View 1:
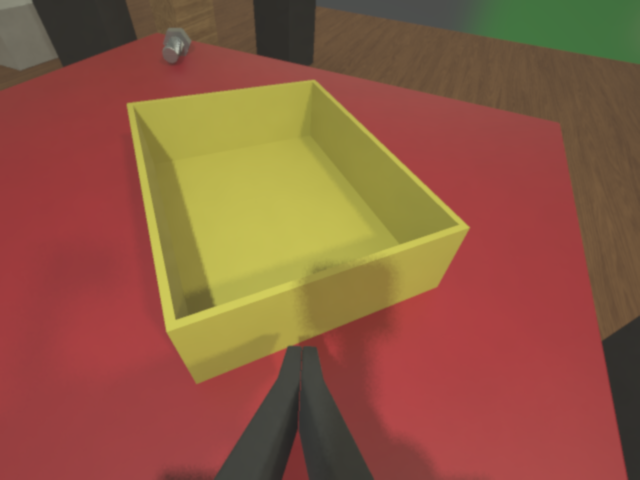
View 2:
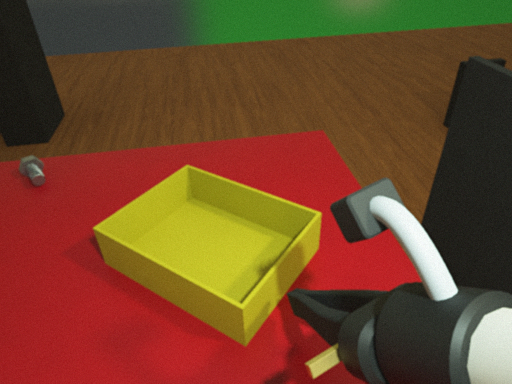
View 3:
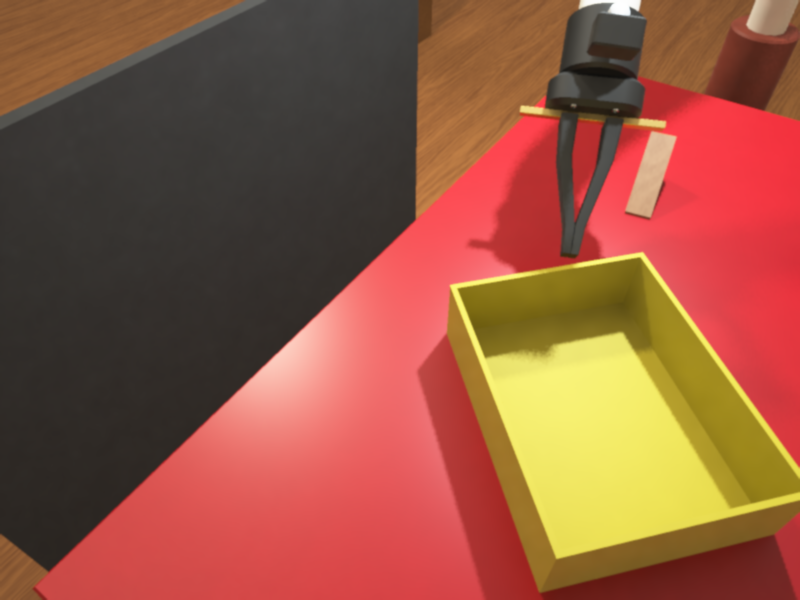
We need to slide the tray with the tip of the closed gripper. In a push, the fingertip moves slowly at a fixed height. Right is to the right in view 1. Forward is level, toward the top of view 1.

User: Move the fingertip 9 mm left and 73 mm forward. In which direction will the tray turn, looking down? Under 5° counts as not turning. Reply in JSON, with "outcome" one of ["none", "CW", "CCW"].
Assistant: {"outcome": "none"}

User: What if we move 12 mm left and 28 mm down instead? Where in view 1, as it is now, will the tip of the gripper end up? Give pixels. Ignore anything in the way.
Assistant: (276, 391)

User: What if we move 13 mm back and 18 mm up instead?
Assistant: (300, 386)

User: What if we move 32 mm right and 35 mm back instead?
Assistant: (383, 468)

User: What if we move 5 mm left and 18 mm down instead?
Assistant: (289, 384)

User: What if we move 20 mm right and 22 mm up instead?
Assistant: (351, 350)

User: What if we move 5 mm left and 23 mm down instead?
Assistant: (290, 388)

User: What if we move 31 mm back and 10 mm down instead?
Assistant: (297, 458)
